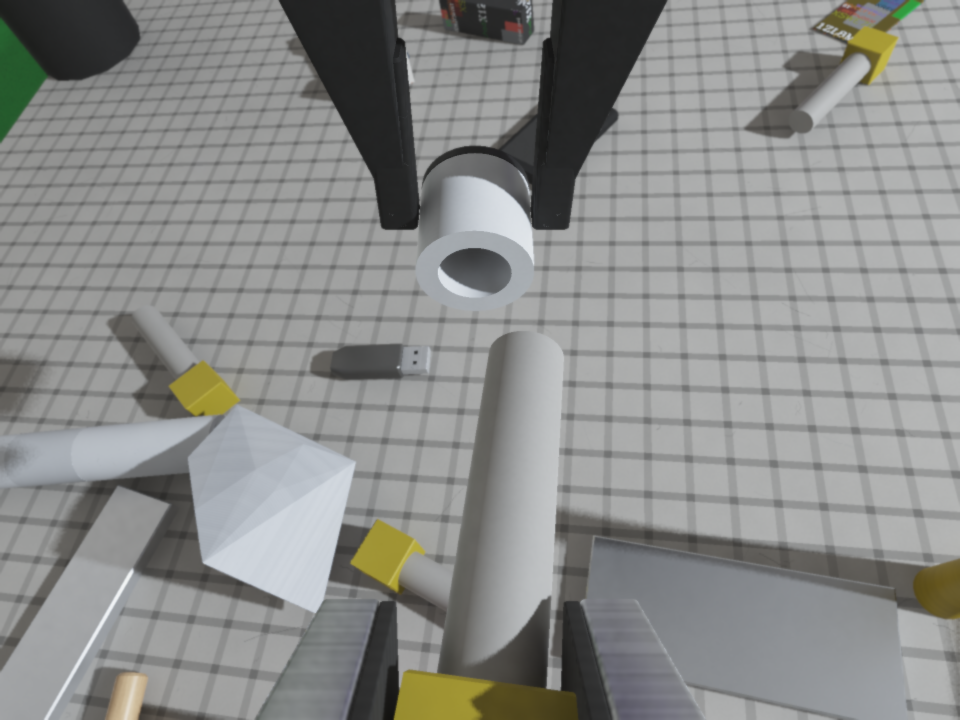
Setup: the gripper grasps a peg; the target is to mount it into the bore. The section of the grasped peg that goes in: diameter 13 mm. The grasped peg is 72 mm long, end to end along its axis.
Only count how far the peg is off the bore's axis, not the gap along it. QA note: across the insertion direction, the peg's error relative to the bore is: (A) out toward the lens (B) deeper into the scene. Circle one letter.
A
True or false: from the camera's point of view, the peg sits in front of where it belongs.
True
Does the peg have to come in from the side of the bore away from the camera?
No
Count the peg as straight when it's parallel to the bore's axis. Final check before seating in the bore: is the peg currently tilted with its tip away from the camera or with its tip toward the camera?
It is tilted with its tip 8.7° away from the camera.
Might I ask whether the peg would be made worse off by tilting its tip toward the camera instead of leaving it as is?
No
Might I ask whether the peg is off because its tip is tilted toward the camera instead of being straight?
No
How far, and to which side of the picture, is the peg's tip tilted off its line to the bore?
7.0° to the right
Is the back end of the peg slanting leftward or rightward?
It slants leftward.
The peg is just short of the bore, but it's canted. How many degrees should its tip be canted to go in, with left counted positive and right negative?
+7.0°
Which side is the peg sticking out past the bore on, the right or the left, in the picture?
right
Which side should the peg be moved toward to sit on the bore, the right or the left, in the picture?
left
